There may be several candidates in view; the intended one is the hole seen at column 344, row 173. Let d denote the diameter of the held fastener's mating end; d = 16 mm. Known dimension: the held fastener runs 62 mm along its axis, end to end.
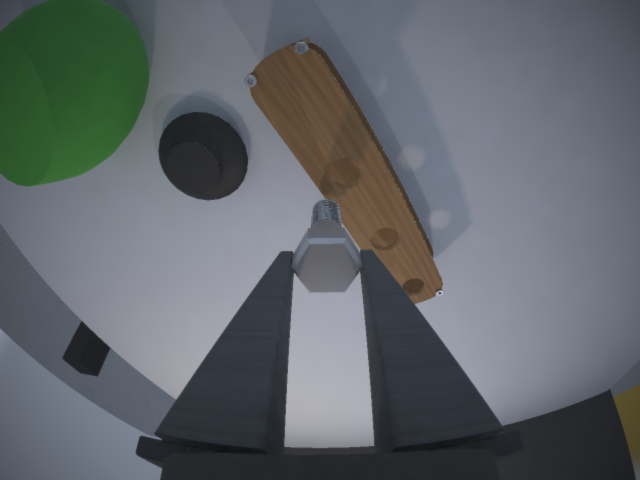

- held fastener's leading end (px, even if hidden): (326, 211)
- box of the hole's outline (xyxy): [329, 159, 360, 186]
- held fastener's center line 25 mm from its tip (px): (326, 229)
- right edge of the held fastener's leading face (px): (339, 211)
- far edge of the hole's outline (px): (344, 186)
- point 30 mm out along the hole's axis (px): (345, 202)
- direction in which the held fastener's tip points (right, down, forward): [0.01, -0.47, 0.88]
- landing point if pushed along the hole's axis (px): (326, 203)
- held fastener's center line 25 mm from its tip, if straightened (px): (324, 239)

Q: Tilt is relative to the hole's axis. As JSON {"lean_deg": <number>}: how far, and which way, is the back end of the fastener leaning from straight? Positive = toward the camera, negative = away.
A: {"lean_deg": 13}

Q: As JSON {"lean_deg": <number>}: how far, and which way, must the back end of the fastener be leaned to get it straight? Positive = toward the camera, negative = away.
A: {"lean_deg": -13}

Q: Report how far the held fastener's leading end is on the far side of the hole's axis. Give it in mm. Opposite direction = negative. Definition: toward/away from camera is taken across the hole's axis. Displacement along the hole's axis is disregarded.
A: 20.5

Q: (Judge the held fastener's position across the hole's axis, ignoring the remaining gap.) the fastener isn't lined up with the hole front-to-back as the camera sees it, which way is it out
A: back, away from the camera

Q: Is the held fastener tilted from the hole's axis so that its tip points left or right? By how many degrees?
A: 2 degrees left

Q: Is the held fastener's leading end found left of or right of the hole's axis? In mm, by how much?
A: 9.9 mm left

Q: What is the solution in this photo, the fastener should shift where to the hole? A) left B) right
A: B
